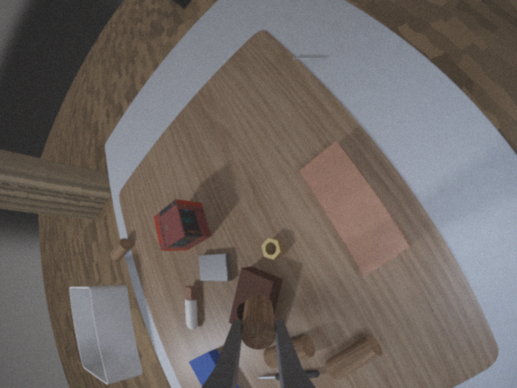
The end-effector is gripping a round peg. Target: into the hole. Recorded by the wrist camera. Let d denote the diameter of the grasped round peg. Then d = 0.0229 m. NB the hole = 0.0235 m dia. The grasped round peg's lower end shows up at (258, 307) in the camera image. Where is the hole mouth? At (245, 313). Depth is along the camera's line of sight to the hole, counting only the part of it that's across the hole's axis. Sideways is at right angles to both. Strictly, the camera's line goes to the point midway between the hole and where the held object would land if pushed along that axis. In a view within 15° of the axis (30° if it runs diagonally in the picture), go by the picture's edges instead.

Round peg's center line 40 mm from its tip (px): (258, 330)
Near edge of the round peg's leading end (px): (270, 300)
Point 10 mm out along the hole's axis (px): (239, 315)
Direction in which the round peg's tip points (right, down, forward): [0.00, 0.00, 1.00]
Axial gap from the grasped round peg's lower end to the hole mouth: 36.6 mm
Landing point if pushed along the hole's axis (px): (280, 298)
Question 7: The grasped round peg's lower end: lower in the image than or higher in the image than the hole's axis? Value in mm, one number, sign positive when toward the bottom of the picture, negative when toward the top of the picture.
-1.3
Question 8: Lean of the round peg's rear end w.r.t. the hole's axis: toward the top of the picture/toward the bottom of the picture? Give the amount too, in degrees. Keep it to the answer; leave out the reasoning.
Down, 23°
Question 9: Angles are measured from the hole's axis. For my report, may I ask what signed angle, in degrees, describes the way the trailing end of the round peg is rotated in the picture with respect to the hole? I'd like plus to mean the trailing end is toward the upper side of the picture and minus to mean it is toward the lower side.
-23°
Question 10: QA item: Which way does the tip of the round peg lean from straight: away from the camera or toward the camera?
The tip leans 27° away from the camera.
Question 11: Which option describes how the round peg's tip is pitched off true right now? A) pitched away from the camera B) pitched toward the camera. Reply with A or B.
A
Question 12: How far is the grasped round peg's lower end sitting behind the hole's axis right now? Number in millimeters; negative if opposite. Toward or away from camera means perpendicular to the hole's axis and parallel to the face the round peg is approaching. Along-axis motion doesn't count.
-45.2
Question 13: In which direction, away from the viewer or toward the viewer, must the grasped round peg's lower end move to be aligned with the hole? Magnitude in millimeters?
Away, 45.2 mm
